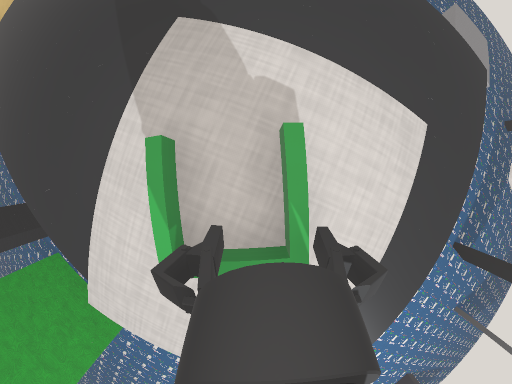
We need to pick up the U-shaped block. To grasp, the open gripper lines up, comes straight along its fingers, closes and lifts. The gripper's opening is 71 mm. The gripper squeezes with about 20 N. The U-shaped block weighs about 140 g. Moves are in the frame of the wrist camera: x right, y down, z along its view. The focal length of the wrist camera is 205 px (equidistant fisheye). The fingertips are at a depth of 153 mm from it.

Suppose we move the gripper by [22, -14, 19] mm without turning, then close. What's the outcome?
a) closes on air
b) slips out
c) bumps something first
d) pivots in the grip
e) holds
e
